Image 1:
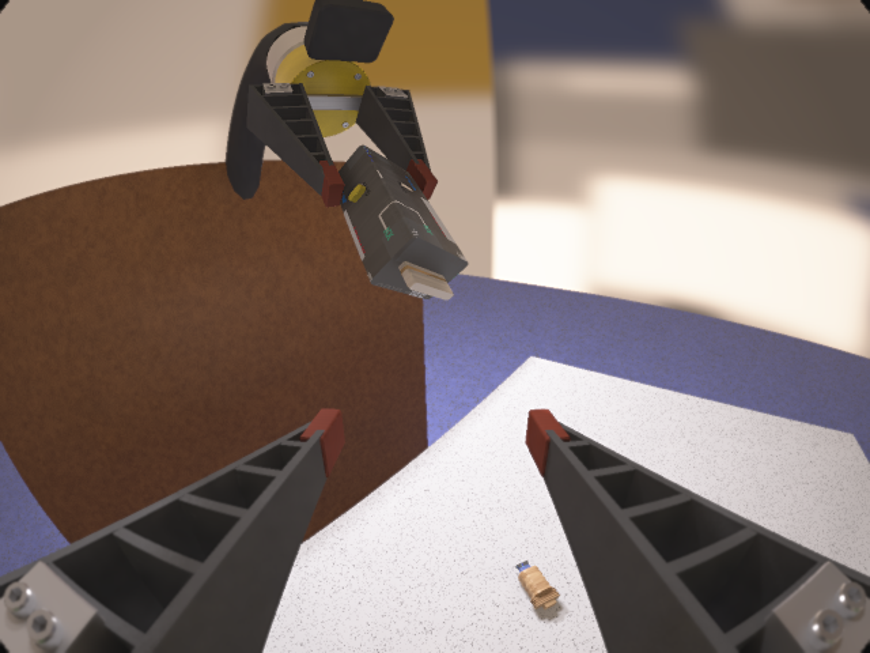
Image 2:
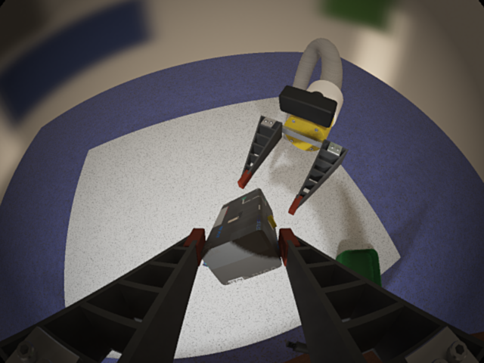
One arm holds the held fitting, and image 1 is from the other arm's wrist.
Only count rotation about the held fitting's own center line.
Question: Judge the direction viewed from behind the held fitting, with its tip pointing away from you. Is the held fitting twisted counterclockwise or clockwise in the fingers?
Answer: Counterclockwise
